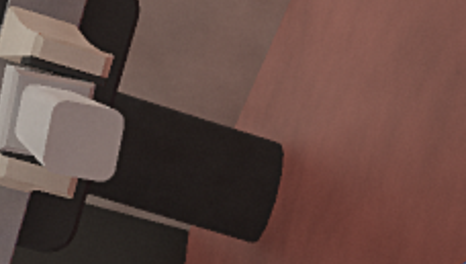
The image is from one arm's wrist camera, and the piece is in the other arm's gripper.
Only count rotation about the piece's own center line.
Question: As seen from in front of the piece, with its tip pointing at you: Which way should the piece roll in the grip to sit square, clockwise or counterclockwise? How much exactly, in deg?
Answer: clockwise, 5 degrees

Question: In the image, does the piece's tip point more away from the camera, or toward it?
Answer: toward
